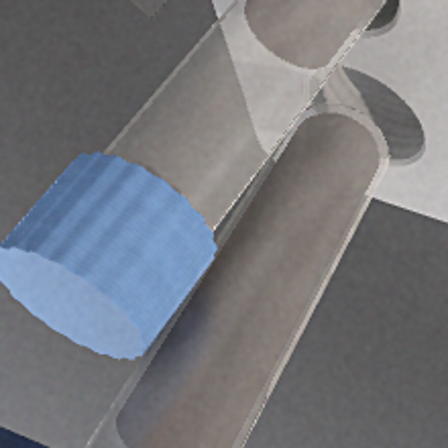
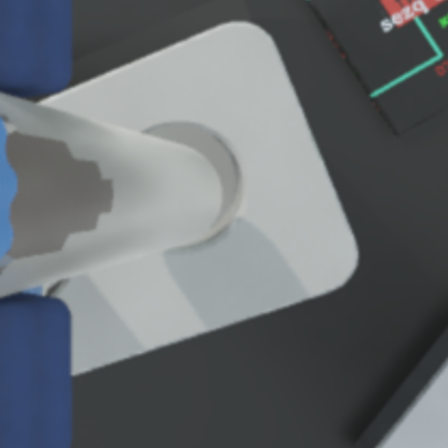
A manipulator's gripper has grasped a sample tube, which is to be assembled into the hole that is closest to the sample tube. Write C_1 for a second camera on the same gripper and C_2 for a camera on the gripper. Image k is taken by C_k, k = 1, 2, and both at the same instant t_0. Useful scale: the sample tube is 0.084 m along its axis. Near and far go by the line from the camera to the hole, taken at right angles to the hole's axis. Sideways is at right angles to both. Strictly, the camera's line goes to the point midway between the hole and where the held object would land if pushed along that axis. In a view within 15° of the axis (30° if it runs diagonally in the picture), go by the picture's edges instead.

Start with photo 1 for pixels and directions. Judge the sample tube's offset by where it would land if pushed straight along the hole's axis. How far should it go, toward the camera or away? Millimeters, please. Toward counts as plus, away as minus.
-1.3 mm
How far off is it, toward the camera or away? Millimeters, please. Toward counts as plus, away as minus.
+1.3 mm
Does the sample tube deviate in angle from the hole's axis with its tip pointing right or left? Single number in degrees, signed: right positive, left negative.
-3.9
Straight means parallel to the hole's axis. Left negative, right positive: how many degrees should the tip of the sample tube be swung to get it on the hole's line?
3.9°
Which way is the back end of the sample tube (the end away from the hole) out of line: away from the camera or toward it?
Toward it
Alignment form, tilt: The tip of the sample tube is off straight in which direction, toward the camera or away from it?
The tip is off straight by 15.2° away from the camera.
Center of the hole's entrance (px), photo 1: (363, 117)
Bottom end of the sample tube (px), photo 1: (342, 140)
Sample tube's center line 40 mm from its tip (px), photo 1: (200, 387)
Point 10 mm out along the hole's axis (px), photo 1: (323, 174)
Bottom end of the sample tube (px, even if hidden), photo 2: (169, 195)
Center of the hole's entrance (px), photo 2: (177, 188)
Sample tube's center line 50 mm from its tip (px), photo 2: (28, 195)
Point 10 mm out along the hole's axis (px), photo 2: (183, 197)
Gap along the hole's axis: 0.53 cm
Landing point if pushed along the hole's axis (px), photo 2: (166, 190)
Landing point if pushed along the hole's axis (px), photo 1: (363, 110)
